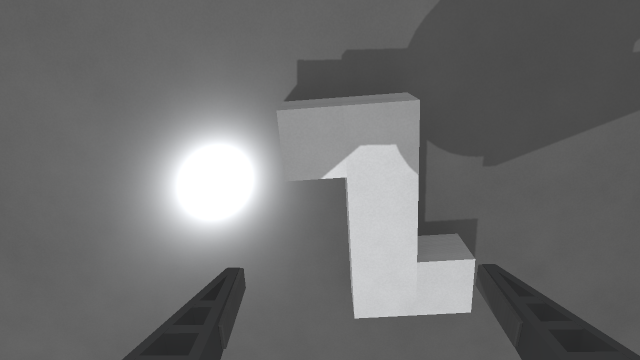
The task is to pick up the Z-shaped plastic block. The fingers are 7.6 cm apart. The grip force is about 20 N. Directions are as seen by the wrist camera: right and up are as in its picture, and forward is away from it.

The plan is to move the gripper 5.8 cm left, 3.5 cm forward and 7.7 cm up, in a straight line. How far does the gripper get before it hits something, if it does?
About 6.4 cm

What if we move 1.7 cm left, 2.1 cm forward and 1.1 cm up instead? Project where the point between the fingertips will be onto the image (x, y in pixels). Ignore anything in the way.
[309, 233]

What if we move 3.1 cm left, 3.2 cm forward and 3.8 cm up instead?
[276, 163]

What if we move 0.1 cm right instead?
[364, 276]

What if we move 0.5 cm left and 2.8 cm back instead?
[353, 305]

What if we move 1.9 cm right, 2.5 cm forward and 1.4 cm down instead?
[399, 294]

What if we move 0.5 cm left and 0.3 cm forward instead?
[343, 274]
